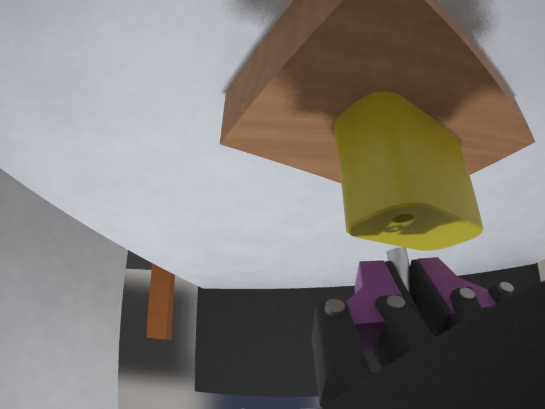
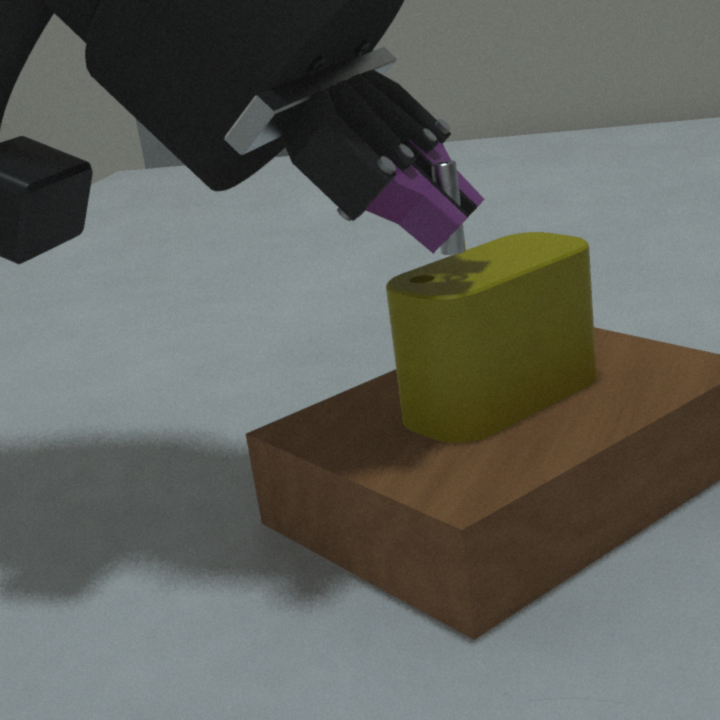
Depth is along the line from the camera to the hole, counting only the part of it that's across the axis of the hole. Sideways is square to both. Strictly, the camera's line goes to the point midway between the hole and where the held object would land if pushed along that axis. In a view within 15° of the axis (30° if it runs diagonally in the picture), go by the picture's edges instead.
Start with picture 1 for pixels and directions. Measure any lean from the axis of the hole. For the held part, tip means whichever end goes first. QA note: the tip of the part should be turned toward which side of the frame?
Right
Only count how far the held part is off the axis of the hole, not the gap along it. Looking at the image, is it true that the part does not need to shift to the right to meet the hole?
No
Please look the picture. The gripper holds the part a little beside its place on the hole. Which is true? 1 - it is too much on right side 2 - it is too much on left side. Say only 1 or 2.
2
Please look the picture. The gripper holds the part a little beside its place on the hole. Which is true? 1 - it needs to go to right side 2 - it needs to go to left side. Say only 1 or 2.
1
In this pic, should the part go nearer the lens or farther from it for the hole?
Nearer
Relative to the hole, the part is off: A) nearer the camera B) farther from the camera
B
